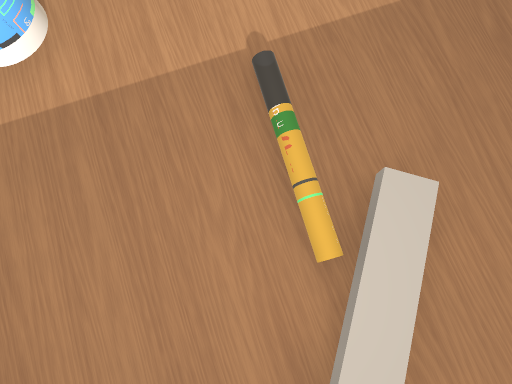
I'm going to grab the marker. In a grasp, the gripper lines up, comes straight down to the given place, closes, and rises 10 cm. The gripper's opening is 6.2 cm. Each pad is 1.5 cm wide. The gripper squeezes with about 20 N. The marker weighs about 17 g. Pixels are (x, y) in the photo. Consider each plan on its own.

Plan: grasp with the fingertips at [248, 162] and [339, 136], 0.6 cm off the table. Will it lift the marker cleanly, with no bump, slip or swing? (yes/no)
yes

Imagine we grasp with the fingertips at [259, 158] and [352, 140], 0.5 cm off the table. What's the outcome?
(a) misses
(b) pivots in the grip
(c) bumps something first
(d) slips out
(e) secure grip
e

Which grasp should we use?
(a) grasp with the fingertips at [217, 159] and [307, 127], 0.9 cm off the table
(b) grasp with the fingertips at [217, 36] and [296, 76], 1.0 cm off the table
(a)

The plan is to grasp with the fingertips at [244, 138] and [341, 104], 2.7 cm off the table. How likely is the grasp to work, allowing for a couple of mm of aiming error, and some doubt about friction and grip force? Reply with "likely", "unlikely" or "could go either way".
unlikely

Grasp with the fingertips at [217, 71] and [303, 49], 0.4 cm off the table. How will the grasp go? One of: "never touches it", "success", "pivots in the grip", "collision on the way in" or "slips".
success

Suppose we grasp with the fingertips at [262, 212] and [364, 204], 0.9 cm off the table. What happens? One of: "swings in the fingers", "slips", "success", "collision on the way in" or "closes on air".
collision on the way in
